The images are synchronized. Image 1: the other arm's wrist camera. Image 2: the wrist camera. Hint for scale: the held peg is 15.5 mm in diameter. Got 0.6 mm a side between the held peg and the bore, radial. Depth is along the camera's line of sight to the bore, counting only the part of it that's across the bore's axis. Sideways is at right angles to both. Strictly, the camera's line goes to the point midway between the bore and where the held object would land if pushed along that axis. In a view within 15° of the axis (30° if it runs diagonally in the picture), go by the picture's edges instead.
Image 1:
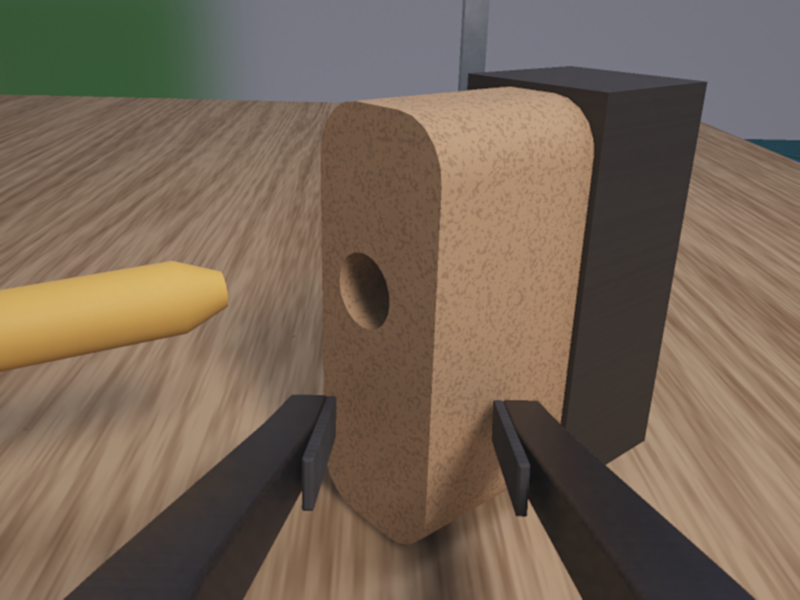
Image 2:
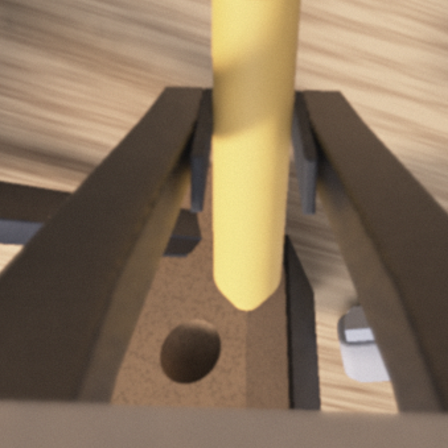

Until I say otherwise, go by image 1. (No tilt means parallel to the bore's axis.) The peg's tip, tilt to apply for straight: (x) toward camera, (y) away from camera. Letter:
y
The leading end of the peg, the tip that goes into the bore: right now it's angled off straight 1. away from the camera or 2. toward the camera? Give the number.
2
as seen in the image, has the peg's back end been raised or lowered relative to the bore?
it's been raised.
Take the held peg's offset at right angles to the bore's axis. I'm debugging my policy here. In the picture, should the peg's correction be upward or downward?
Downward
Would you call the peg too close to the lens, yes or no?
No
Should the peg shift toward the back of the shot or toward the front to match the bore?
Toward the front
